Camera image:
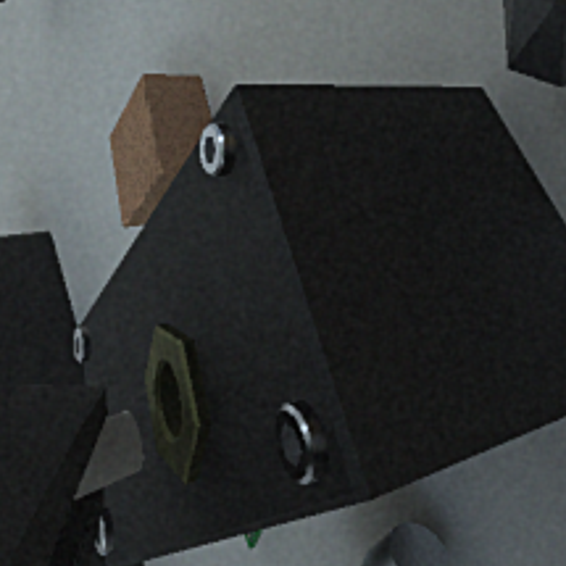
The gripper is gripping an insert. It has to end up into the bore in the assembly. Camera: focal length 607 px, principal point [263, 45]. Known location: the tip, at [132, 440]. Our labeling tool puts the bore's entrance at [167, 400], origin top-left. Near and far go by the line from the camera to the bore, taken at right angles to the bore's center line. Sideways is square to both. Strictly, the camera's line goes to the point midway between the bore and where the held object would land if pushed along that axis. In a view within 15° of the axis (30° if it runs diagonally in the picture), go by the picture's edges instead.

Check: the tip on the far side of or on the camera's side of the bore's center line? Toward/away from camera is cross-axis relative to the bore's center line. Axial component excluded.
Far side

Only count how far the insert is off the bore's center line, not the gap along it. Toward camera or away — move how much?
12.0 mm toward the camera.

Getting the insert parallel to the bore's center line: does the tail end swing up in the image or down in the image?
Up

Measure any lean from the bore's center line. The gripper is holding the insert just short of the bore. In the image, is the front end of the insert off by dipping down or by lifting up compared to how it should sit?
up

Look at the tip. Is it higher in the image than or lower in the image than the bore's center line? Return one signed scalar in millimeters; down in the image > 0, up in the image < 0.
3.4
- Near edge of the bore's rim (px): [178, 396]
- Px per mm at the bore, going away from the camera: 2.7
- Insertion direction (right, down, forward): [0.86, 0.04, 0.50]
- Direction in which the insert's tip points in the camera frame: [0.83, -0.03, 0.55]
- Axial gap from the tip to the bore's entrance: 1.5 mm
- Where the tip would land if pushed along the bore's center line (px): [143, 437]
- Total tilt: 5.6°
